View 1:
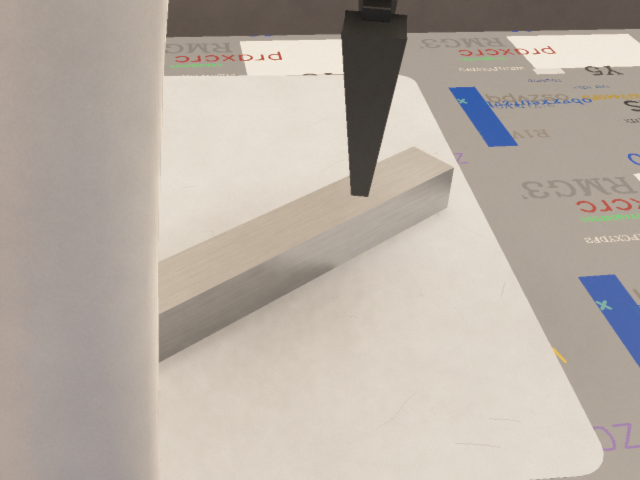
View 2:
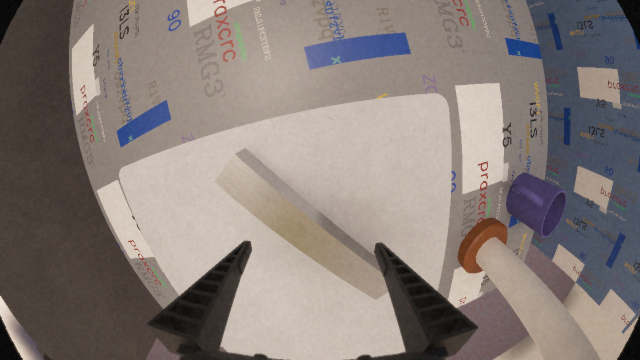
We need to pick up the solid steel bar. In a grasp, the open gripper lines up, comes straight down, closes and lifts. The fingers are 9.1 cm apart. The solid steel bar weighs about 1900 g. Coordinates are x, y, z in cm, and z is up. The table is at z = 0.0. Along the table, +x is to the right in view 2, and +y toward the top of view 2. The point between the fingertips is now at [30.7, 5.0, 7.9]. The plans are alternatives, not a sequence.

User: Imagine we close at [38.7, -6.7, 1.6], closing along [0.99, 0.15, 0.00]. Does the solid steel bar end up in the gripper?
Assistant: No.

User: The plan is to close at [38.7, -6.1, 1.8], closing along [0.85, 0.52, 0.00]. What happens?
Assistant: It swings in the fingers, since they grip too far from its center of mass.

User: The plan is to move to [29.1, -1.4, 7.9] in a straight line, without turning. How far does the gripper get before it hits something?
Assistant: All the way

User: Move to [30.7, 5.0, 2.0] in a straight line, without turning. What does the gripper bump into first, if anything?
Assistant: The solid steel bar

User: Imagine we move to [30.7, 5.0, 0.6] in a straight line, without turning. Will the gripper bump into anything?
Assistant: Yes.

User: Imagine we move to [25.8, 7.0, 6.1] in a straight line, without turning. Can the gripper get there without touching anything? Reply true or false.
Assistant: true

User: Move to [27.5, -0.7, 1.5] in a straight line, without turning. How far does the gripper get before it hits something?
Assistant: About 6.9 cm
